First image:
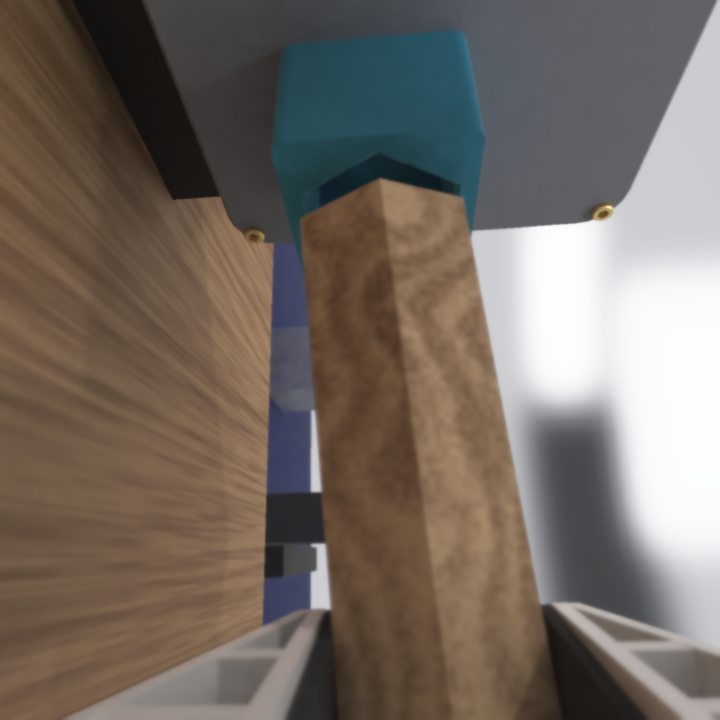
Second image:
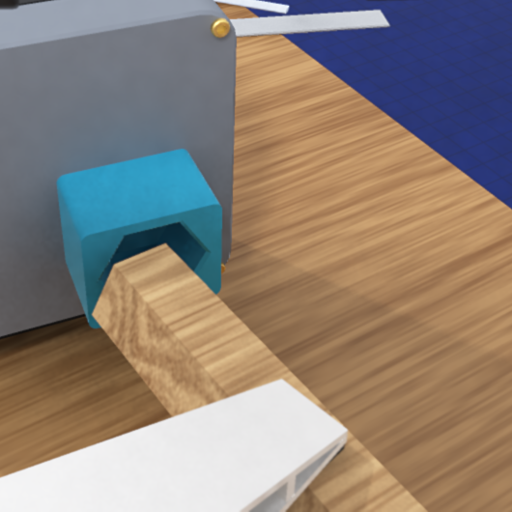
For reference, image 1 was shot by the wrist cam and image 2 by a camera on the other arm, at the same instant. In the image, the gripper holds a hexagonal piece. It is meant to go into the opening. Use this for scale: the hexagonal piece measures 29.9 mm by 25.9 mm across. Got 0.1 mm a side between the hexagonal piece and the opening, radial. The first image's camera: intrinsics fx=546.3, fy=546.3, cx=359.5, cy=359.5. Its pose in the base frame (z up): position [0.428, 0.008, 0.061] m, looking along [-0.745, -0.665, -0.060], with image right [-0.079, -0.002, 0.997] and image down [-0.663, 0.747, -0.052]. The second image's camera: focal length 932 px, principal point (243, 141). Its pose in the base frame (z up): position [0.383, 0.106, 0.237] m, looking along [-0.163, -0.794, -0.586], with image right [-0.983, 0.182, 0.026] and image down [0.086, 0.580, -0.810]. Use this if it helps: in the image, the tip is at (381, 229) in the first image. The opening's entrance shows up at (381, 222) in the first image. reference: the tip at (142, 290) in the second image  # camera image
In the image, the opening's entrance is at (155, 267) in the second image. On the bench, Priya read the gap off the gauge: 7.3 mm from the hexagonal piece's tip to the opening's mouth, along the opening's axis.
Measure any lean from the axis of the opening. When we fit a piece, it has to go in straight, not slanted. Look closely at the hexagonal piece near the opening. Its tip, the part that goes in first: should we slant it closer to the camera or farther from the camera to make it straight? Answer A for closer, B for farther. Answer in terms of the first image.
B

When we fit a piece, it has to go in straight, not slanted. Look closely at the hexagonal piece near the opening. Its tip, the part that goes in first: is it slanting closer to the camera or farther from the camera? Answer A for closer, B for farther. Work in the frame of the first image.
A

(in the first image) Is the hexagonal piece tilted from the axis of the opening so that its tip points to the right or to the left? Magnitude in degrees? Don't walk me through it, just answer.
4.3° left

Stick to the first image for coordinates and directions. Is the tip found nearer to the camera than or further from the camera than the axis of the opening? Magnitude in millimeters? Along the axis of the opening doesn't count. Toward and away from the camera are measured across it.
6.0 mm nearer

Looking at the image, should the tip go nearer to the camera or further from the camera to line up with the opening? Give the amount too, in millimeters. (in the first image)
6.0 mm further
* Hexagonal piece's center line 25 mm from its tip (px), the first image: (400, 368)
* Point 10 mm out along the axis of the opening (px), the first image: (383, 264)
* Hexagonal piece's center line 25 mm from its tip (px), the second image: (191, 347)
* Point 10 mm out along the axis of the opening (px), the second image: (167, 292)
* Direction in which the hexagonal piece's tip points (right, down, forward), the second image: [-0.56, -0.44, 0.70]
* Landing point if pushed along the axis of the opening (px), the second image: (133, 272)
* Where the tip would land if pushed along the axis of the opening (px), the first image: (380, 198)

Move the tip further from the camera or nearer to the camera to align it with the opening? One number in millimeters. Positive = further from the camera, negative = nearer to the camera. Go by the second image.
1.7

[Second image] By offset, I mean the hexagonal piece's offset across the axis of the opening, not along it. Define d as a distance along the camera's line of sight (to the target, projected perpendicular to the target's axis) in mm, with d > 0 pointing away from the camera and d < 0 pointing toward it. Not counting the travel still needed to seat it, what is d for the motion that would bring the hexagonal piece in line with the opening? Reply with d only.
1.7

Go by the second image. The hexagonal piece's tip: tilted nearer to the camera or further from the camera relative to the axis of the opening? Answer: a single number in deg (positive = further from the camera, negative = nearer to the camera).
0.9

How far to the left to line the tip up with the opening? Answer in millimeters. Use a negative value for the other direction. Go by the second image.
-5.7
